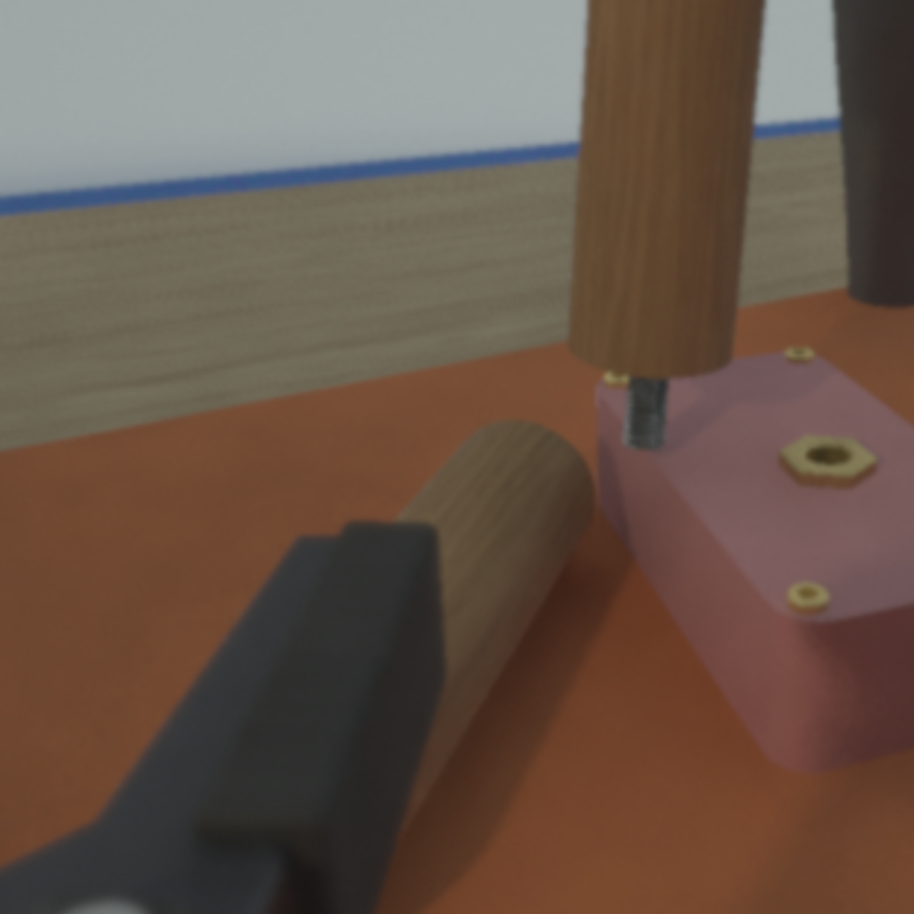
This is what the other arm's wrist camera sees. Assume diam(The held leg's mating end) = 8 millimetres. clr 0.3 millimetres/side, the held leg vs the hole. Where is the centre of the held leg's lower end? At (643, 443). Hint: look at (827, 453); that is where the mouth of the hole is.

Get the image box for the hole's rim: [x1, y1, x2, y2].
[804, 444, 850, 463]
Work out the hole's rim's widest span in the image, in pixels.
46
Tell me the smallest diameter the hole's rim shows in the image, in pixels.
20
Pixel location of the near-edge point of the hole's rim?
(829, 463)
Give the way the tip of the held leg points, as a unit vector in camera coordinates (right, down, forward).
[-0.09, 0.94, 0.33]
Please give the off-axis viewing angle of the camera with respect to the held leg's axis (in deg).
65.7
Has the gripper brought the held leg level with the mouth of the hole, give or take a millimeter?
Yes
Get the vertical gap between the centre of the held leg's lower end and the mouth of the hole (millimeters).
0.4
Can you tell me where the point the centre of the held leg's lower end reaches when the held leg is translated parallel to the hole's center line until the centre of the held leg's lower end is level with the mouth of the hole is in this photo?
(643, 445)
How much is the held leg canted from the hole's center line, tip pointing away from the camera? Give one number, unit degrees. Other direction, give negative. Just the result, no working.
-1.1
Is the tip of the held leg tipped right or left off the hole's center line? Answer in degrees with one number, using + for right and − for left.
-4.1
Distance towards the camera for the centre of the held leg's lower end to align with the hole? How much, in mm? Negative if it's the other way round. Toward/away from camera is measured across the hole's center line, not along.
1.5
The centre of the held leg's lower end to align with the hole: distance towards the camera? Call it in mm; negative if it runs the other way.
1.5
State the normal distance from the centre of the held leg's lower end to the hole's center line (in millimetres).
34.5
